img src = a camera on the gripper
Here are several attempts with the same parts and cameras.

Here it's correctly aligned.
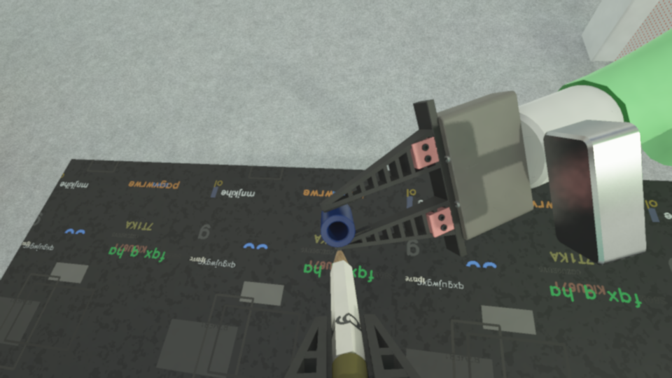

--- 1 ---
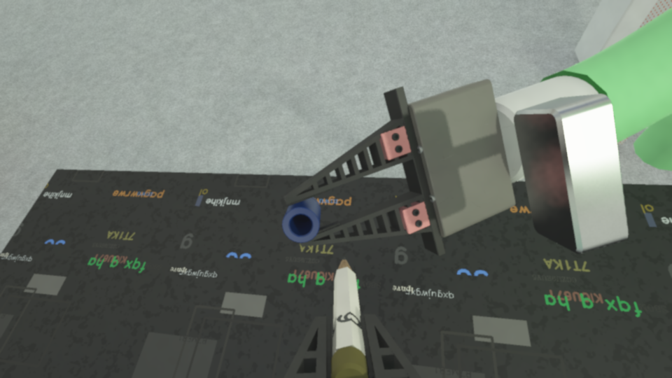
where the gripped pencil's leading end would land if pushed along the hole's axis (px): (343, 250)
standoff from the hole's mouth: 1.12 cm

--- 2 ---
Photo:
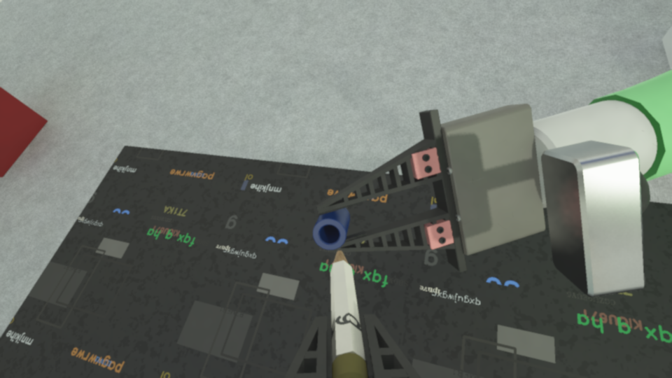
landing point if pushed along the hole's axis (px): (343, 229)
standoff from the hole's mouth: 2.71 cm
